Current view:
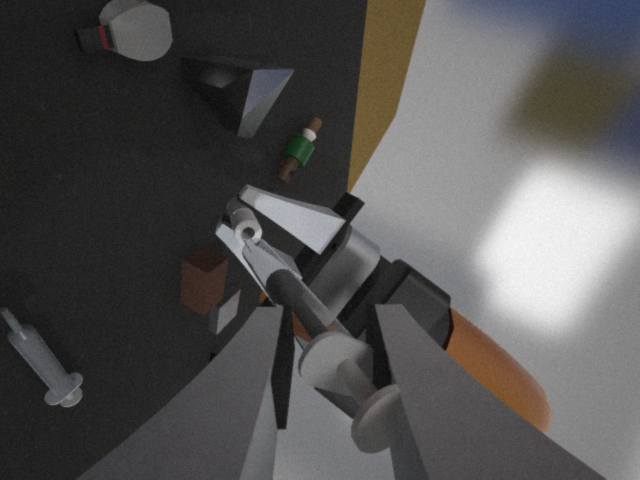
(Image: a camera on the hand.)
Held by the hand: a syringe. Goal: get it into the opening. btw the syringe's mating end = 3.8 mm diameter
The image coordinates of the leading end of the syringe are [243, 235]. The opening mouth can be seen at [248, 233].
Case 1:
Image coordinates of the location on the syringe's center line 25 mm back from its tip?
[257, 253]

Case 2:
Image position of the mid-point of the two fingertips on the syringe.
[329, 326]

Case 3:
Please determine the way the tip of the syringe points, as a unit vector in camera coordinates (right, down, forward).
[-0.43, -0.31, 0.84]

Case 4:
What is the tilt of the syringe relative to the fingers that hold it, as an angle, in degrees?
27

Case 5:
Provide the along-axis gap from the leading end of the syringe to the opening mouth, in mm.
1

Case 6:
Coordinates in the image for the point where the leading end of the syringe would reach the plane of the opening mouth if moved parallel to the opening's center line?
[243, 234]

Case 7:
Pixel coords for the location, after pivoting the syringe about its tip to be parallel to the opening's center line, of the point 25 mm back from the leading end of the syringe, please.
[250, 255]

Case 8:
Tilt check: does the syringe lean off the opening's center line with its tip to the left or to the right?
left

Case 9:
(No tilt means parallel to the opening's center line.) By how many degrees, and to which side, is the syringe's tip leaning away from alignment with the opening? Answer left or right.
7 degrees, left
